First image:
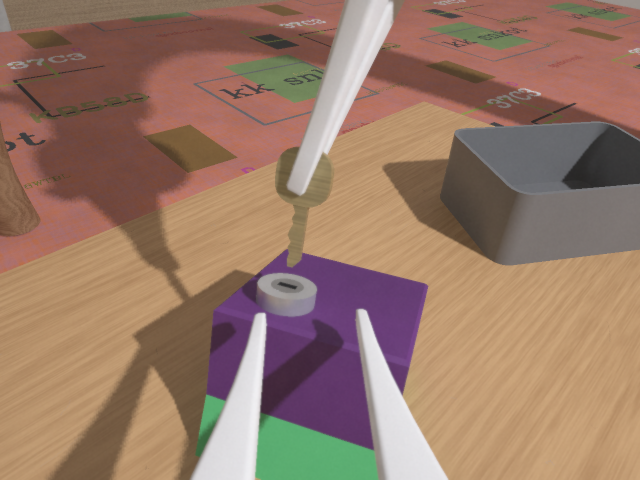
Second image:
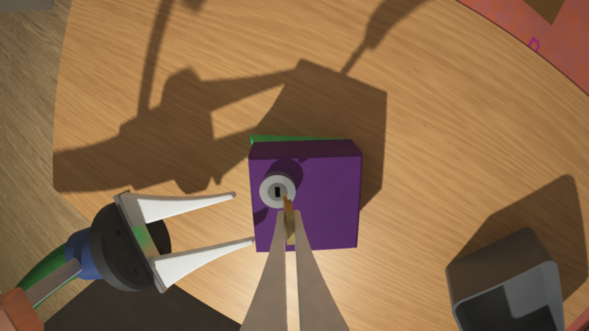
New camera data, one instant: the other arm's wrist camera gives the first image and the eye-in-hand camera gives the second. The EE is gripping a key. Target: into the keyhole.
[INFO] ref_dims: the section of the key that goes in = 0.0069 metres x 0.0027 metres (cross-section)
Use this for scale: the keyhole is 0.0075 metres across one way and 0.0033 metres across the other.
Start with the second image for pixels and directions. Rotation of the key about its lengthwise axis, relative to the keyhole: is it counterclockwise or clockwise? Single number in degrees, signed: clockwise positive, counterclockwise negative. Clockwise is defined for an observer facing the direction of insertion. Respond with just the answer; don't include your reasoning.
0.0
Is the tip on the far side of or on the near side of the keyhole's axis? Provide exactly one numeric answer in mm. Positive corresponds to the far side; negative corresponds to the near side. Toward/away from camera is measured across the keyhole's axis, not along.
-1.3
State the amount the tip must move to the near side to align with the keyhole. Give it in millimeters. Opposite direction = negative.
-1.3
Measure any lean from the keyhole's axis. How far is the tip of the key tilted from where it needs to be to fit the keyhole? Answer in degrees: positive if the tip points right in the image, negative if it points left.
-3.9°
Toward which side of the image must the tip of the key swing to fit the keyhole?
Right
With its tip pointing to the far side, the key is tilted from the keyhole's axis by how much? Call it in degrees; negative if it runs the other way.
0.7
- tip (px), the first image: (290, 265)
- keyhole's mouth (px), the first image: (287, 285)
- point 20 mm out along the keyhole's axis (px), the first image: (294, 237)
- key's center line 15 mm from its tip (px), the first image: (296, 229)
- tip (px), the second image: (284, 194)
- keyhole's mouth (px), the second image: (277, 192)
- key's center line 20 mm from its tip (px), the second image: (286, 208)
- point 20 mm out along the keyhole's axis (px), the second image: (276, 206)
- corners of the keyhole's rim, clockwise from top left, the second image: (274, 186), (279, 186), (280, 197), (275, 197)
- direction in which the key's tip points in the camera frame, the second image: [-0.11, -0.31, 0.94]
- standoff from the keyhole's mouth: 6.6 mm
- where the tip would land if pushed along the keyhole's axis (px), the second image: (284, 190)
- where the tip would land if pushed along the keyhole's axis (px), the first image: (288, 281)
